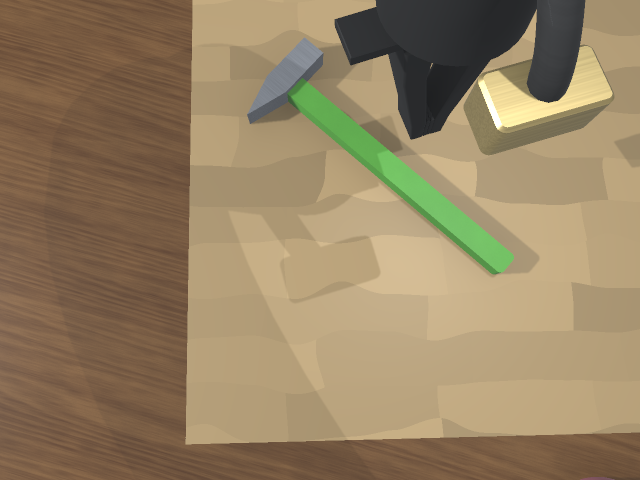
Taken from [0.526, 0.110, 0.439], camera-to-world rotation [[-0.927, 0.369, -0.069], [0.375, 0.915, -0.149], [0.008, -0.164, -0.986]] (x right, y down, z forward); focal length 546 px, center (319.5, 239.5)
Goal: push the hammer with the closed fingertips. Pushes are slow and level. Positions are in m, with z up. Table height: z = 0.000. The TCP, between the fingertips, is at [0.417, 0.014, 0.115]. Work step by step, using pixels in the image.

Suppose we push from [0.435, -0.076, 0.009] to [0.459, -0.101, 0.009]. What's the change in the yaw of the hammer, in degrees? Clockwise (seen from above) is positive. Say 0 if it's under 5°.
Center of mass: [304, 93]
Path: [332, 79] to [295, 63]
Looking along the push, its line passes 0.021 m right of the center of mass.
Pushing on the right turns it counterclockwise.
Answer: -25
